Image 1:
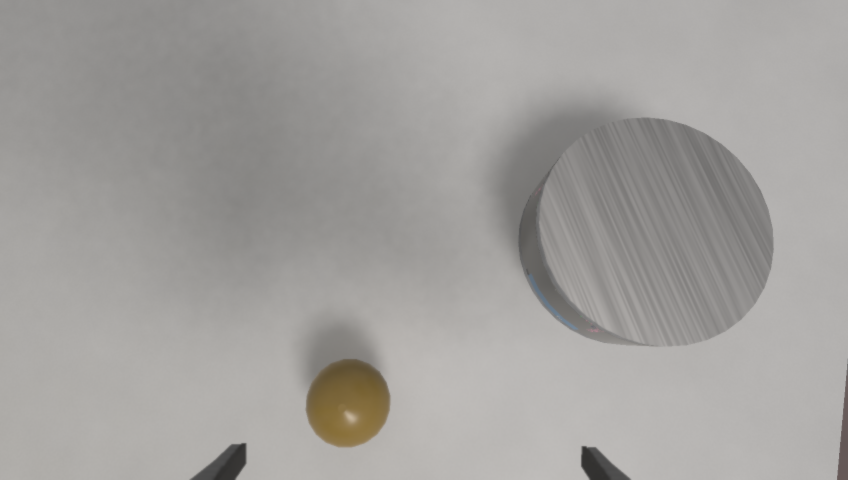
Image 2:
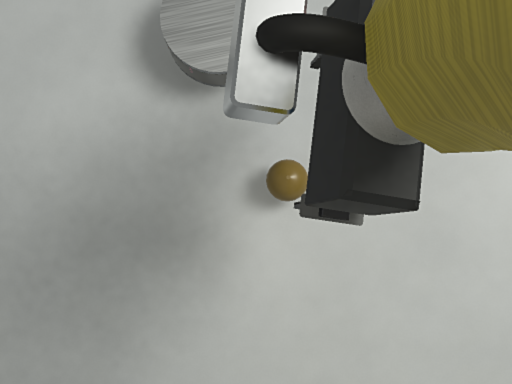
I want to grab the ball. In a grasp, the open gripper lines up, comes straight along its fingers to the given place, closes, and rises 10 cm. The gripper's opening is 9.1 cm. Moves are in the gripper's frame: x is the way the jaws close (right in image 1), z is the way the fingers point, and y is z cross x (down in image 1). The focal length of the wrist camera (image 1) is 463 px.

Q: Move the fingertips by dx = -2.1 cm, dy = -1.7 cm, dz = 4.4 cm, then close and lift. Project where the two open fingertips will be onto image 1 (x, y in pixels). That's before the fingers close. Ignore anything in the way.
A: [233, 343] and [482, 346]

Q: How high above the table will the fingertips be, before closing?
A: 2.3 cm

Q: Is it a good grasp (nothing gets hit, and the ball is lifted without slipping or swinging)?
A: No
